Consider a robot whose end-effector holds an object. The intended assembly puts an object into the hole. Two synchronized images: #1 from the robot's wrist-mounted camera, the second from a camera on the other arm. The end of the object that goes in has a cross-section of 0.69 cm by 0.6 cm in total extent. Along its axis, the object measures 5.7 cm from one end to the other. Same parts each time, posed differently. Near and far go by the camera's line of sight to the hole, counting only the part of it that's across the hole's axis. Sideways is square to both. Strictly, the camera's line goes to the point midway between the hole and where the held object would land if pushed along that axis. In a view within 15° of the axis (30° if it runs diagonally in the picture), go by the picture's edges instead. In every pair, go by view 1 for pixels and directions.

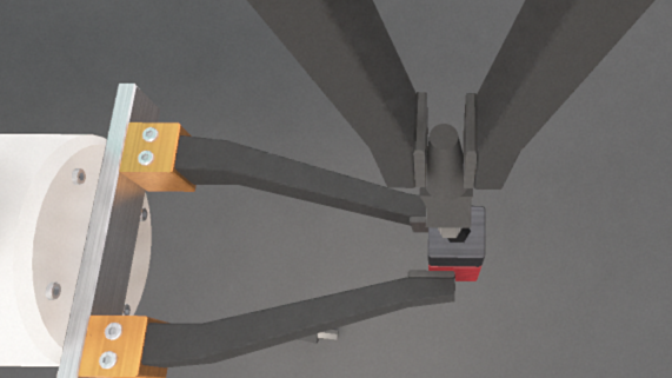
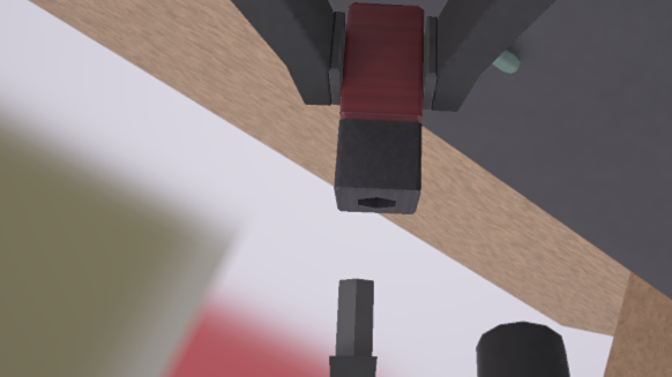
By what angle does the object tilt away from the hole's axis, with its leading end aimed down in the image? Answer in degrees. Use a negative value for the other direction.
1
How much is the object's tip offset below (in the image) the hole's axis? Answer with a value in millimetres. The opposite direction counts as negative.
3
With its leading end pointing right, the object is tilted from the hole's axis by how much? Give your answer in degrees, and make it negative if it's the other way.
2

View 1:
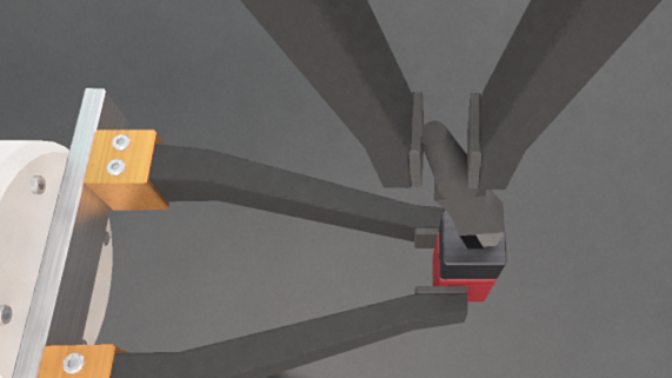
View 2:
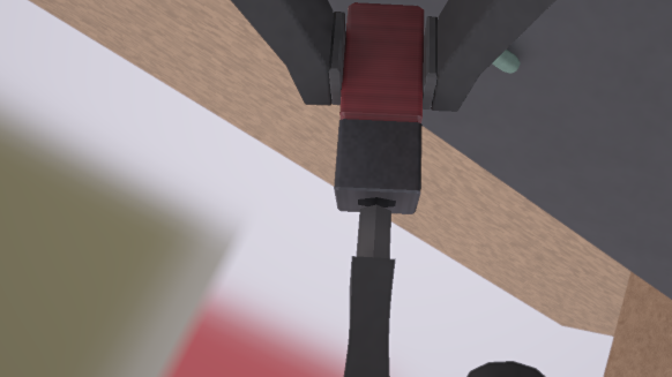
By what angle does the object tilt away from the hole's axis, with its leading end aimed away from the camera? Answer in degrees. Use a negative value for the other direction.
8
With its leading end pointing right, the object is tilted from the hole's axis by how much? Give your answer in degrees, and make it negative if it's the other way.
17

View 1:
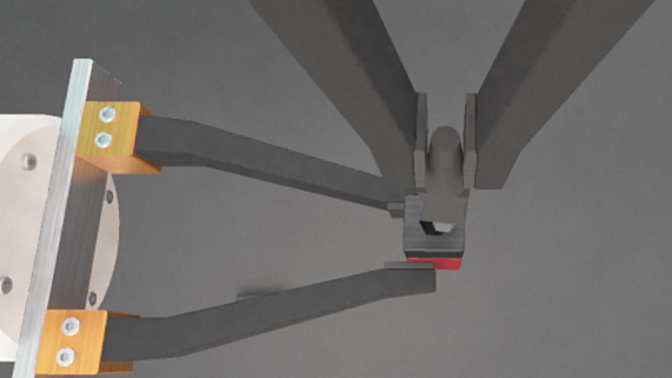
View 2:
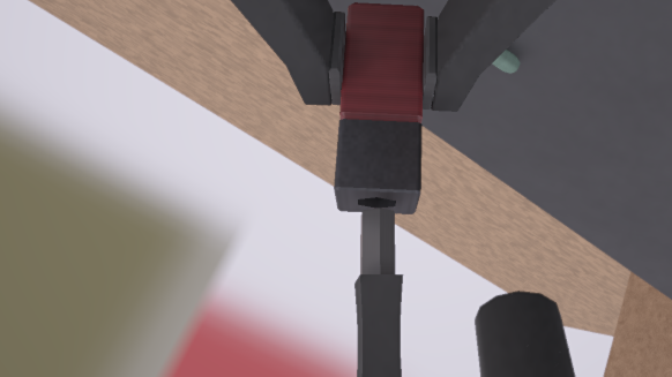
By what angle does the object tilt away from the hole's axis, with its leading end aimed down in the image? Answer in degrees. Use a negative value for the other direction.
3
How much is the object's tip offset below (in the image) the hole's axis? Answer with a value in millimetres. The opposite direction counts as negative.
0
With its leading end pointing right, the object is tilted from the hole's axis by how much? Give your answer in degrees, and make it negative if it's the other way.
0

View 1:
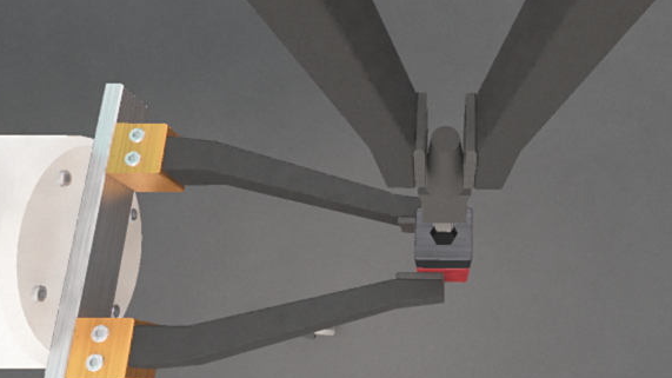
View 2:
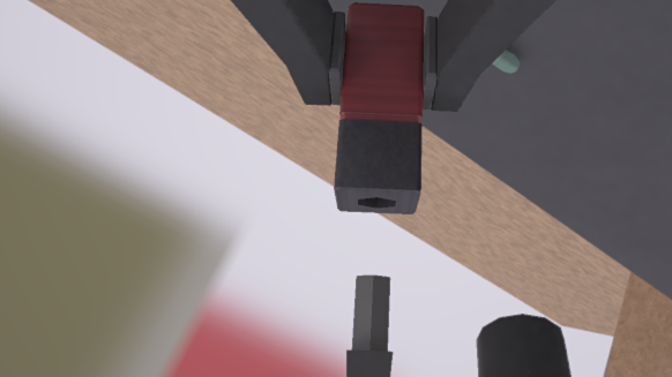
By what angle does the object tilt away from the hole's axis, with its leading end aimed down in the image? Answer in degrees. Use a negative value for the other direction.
0
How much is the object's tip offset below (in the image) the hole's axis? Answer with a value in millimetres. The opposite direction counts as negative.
0
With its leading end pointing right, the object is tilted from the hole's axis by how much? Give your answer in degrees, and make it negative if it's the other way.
0

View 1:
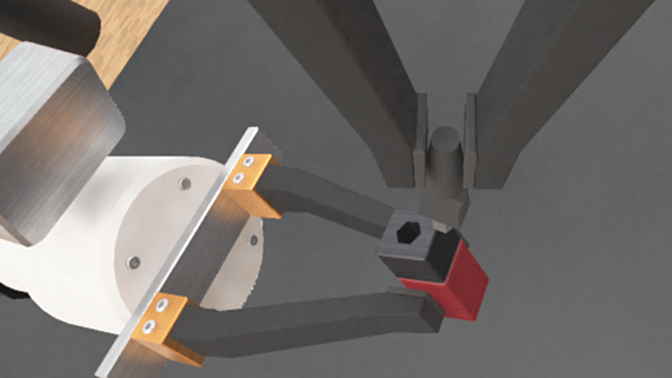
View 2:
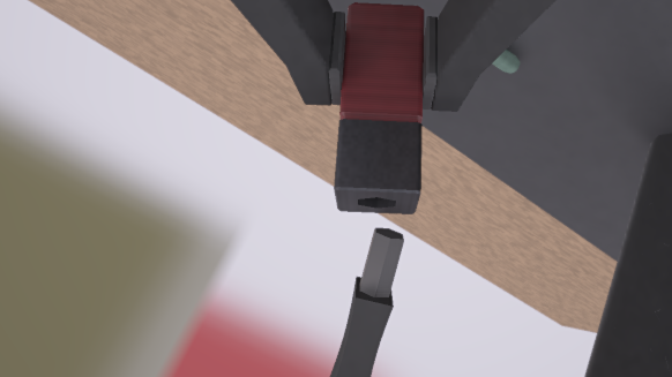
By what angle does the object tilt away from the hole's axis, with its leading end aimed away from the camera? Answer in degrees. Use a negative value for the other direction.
30
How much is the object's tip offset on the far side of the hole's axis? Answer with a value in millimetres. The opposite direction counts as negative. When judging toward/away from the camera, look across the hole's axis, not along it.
-7
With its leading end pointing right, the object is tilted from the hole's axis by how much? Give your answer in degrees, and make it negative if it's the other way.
-8

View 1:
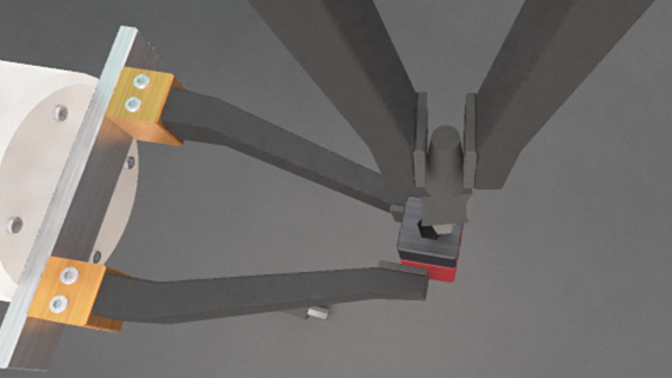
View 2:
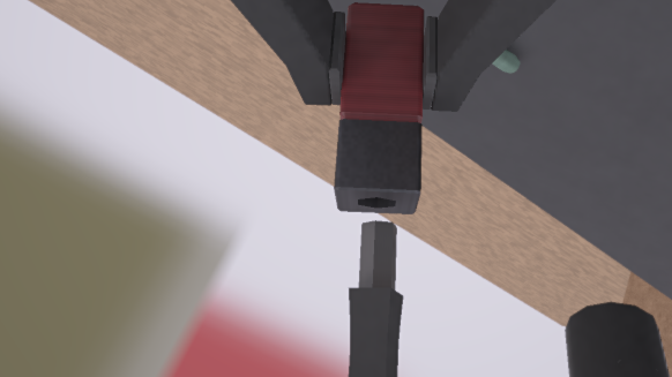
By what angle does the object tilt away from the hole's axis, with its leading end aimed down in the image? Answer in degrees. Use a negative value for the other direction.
0
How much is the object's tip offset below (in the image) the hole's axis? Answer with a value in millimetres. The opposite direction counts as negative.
0
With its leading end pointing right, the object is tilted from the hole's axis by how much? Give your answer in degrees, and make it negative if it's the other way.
0
